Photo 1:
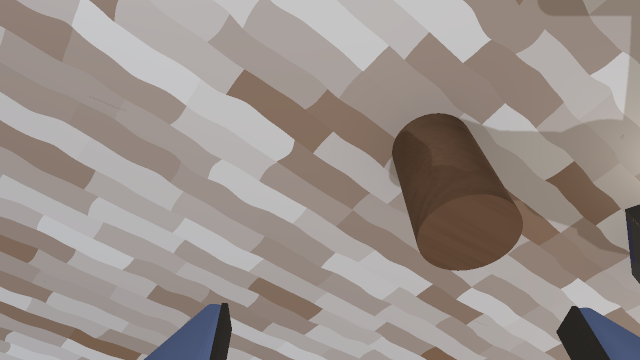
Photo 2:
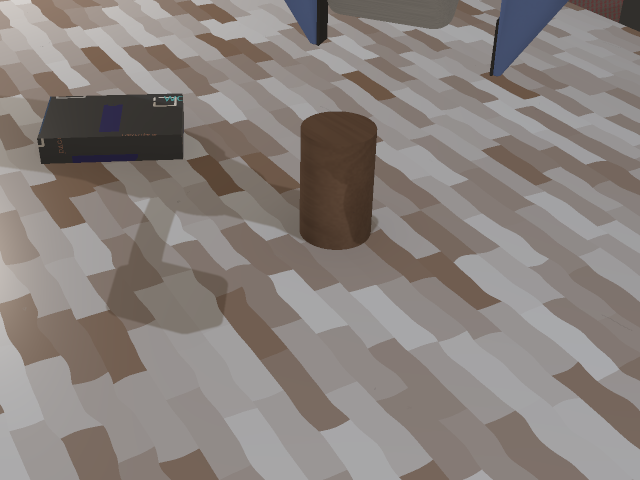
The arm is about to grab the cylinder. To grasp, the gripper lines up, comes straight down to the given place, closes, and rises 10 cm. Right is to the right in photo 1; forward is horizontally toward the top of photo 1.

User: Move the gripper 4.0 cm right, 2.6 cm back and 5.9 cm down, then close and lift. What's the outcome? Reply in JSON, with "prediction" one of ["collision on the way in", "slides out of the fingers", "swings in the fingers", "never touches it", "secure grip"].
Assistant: {"prediction": "secure grip"}
